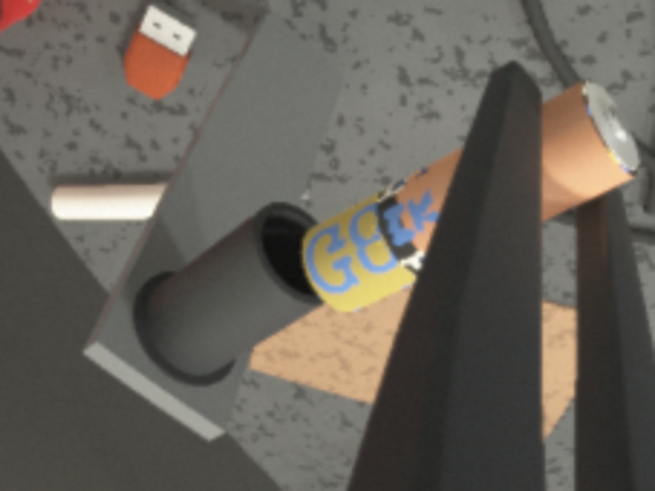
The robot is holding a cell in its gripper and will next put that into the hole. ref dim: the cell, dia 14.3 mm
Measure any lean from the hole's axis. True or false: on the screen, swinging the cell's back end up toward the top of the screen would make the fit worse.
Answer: False

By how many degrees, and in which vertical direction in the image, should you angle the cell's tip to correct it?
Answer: 5° down

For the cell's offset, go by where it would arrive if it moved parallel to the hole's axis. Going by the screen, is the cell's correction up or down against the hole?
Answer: The correction is up on the screen.

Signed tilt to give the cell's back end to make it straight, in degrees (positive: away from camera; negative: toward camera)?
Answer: -3°

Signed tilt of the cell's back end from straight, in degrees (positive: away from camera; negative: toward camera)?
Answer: +3°
